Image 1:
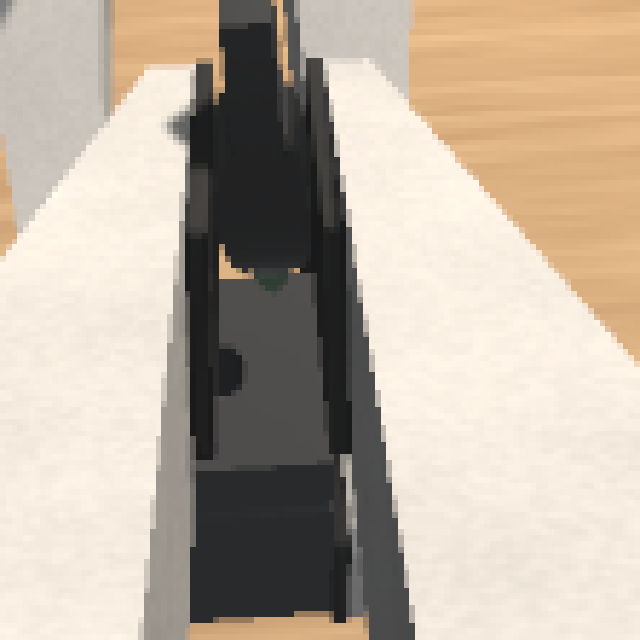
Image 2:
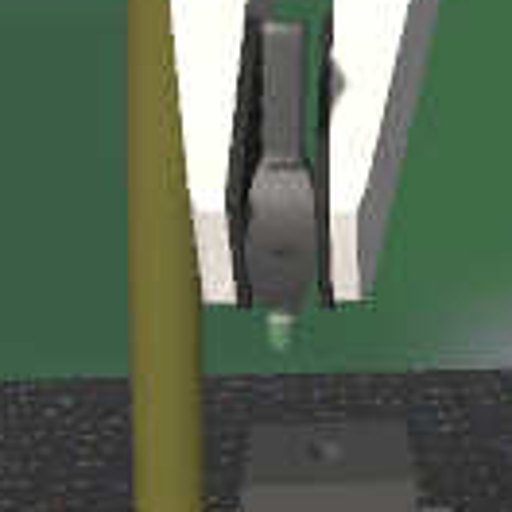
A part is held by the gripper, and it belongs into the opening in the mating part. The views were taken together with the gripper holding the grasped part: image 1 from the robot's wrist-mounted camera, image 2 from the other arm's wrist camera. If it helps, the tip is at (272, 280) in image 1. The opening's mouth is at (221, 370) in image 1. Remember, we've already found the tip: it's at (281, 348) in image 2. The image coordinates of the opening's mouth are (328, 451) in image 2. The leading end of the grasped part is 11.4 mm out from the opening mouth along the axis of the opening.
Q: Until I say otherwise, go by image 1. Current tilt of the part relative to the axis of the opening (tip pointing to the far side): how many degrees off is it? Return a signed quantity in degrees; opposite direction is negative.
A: 0
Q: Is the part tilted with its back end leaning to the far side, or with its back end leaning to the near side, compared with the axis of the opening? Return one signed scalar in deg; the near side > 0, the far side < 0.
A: 0
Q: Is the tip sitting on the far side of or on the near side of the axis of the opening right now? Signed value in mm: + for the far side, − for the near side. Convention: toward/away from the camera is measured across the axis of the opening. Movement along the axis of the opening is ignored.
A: +0.2
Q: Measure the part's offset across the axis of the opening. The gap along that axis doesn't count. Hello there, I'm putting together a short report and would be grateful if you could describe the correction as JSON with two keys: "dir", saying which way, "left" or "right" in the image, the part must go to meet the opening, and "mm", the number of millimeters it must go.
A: {"dir": "left", "mm": 4.4}
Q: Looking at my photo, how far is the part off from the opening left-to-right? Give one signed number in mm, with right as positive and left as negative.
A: +4.4 mm
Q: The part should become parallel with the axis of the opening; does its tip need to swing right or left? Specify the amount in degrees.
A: left, 3°
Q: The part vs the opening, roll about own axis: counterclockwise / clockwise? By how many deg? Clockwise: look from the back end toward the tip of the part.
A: Hard to tell from this view: probably between 16° clockwise and 15° counterclockwise. A closer look or another angle would help.
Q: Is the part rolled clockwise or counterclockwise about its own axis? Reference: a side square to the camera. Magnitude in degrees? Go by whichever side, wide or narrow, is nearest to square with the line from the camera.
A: Unclear from this view: somewhere between 28° clockwise and 4° counterclockwise. I'd look again from closer, or from another side.
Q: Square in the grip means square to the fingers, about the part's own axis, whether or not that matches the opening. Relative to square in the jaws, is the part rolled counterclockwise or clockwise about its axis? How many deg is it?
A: Hard to tell from this view: somewhere between 12° clockwise and 20° counterclockwise. A closer look or another angle would help.
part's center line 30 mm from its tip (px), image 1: (246, 11)
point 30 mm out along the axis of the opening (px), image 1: (209, 125)
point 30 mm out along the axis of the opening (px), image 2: (319, 167)
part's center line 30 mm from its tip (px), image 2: (285, 52)
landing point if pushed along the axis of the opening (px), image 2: (285, 452)
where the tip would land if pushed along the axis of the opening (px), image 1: (274, 367)
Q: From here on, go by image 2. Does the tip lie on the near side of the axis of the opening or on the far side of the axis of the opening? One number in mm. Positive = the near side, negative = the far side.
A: -0.1
